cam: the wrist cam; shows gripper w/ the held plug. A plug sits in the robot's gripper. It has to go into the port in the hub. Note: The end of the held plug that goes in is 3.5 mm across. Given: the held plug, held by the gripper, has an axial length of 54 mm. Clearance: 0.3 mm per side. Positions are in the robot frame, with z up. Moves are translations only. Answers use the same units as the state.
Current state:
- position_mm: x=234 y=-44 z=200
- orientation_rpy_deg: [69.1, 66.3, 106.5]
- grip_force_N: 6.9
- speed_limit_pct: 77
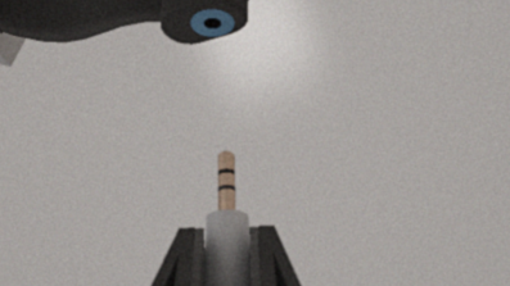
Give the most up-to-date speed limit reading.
77%
